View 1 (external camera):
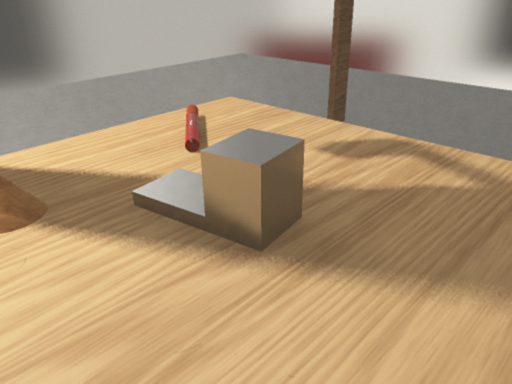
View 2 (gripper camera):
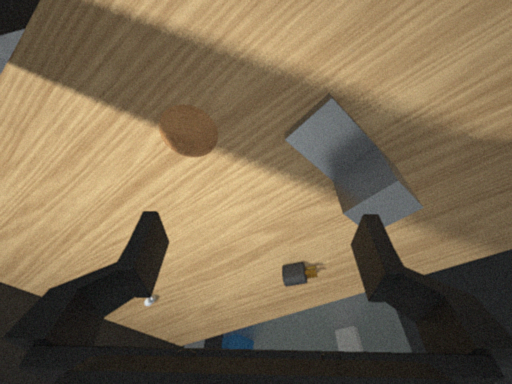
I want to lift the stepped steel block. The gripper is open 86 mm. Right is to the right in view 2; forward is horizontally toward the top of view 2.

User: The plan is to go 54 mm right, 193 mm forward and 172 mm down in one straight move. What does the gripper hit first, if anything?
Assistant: The table
